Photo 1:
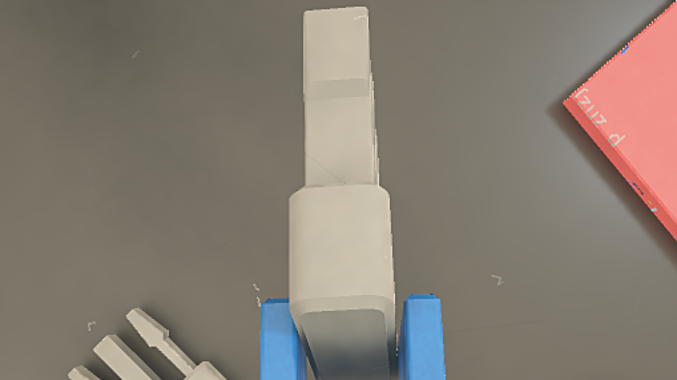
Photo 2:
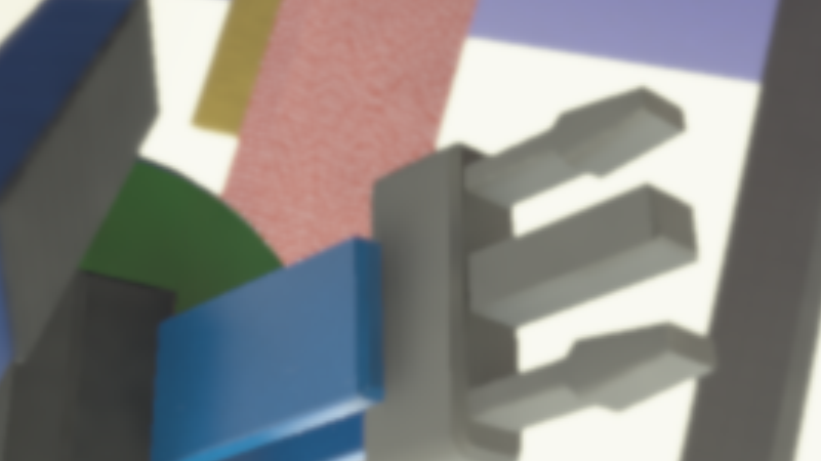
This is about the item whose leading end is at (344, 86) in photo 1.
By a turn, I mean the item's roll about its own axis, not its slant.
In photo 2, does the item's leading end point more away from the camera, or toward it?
toward

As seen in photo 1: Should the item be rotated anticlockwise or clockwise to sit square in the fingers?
clockwise
